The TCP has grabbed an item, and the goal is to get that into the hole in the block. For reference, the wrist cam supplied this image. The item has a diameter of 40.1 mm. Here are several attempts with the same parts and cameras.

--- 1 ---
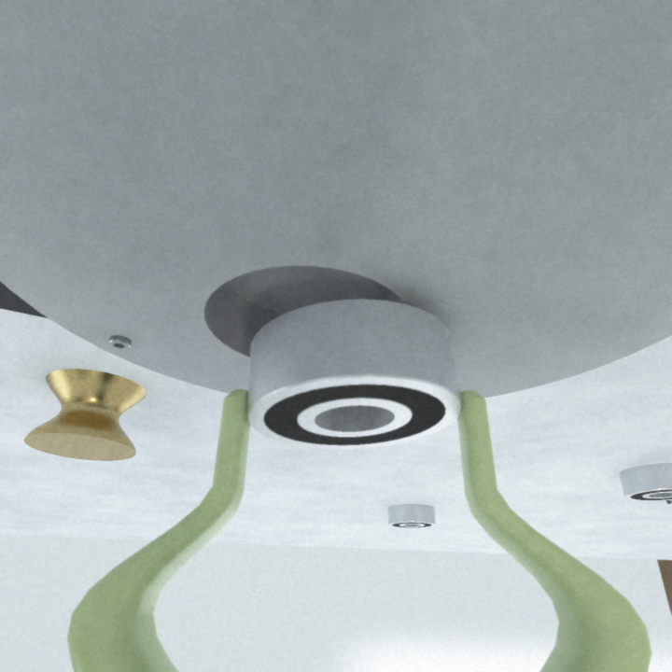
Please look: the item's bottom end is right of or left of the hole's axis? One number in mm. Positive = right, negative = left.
8.7
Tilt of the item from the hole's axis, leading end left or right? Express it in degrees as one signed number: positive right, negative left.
-3
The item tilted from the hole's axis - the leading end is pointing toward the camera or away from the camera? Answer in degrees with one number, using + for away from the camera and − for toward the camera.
1

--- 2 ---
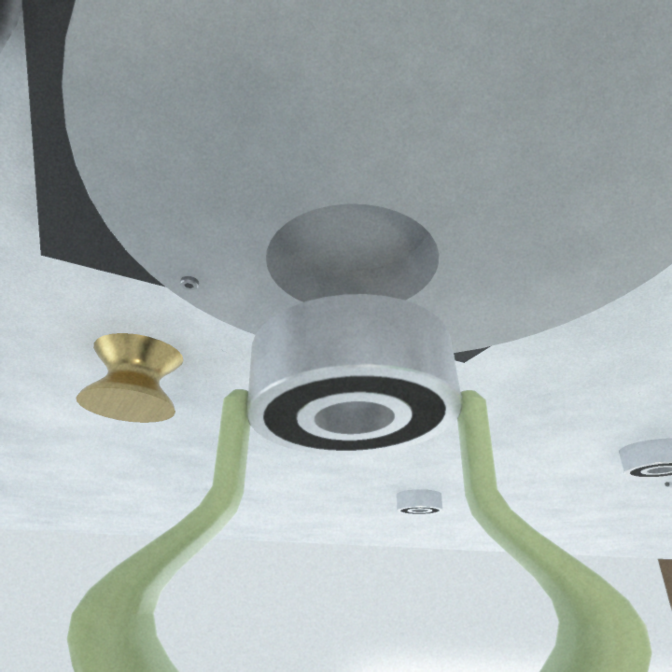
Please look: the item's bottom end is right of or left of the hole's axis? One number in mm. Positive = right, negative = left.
-0.1
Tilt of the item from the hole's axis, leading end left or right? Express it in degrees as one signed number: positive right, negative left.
-3
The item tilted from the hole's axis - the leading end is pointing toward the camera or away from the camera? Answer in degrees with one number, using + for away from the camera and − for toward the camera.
4

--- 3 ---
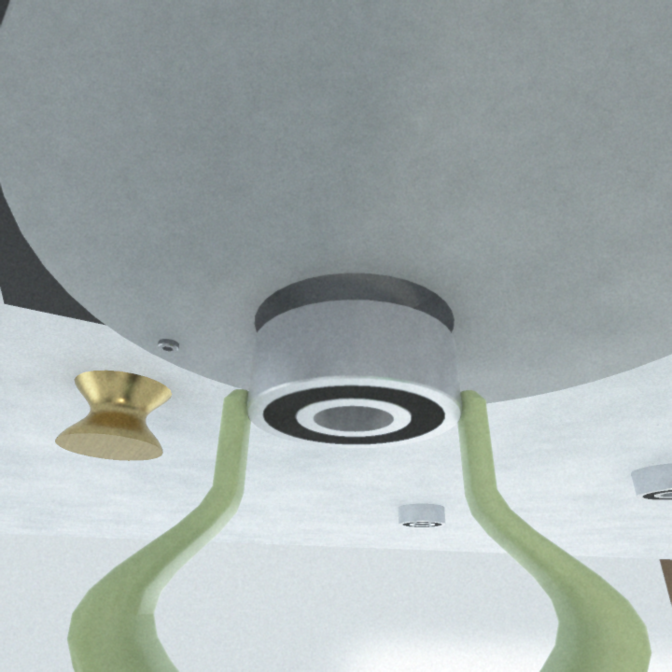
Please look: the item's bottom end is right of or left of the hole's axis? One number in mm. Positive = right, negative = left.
0.0
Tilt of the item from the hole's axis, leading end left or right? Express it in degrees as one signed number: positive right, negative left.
0
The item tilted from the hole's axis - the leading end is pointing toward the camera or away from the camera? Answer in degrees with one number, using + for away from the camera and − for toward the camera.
0

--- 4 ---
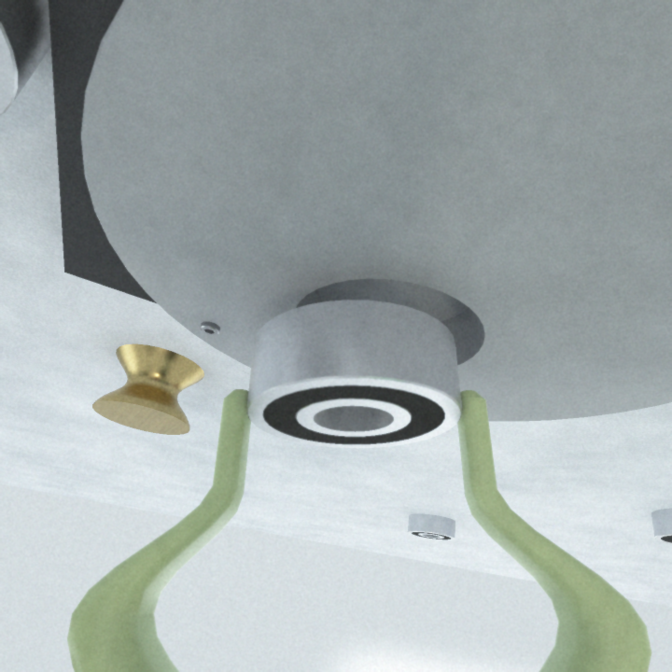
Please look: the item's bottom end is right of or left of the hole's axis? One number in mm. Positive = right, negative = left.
-6.2
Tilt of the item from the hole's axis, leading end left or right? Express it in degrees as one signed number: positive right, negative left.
-8
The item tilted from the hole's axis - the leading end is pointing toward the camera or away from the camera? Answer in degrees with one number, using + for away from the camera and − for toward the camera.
0
